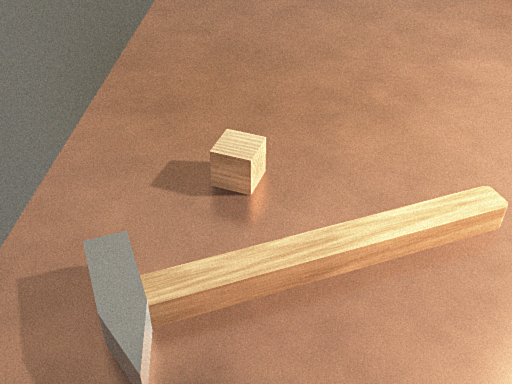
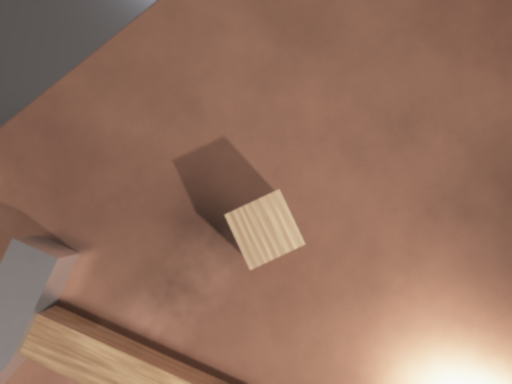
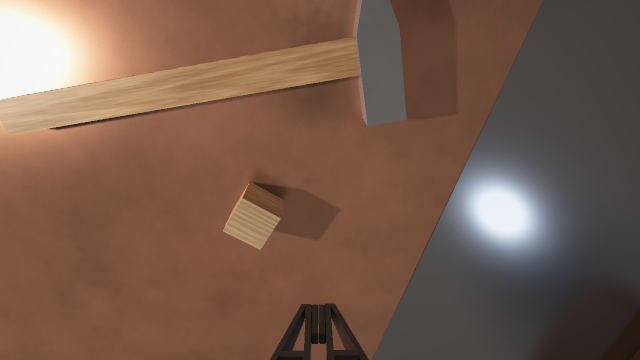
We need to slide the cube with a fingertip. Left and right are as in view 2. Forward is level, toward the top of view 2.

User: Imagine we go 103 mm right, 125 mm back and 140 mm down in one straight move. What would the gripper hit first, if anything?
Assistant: Nothing
